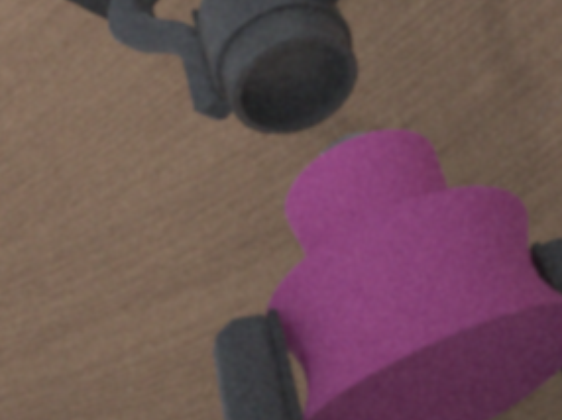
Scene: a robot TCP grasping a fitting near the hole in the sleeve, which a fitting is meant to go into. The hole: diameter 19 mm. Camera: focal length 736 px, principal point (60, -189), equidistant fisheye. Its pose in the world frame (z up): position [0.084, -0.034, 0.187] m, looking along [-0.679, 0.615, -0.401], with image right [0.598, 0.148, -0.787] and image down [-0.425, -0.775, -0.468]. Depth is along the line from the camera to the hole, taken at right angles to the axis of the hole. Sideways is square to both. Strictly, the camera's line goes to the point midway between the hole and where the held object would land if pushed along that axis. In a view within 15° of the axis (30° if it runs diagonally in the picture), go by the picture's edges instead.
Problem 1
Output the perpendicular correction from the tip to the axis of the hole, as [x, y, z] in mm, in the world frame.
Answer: [-2.3, -0.7, 2.7]

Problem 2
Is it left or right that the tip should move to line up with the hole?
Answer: left

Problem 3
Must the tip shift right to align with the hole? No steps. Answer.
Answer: no

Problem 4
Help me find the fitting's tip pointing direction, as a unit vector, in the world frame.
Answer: [-0.51, 0.83, -0.23]

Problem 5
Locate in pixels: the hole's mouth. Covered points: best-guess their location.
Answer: (296, 87)

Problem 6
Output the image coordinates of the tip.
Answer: (349, 158)

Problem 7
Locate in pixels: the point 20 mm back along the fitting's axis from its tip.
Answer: (394, 261)

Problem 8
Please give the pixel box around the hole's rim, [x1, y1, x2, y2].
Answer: [240, 42, 349, 129]

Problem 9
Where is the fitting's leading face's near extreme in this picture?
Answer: (341, 137)

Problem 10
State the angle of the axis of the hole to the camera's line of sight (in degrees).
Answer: 44

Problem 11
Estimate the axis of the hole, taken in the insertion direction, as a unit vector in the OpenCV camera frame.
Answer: [0.00, -0.32, 0.95]

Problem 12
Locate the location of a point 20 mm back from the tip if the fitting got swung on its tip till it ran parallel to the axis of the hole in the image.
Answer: (394, 261)

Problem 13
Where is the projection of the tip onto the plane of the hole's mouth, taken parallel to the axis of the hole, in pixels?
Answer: (316, 84)
